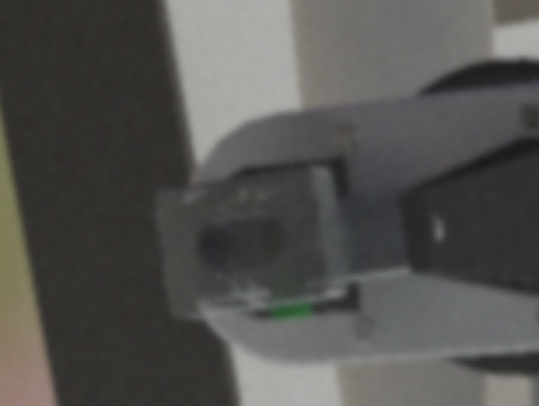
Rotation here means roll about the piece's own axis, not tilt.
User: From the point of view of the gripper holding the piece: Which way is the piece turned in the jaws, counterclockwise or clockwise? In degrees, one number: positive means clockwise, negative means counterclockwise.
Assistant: 4

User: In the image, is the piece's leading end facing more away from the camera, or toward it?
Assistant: toward
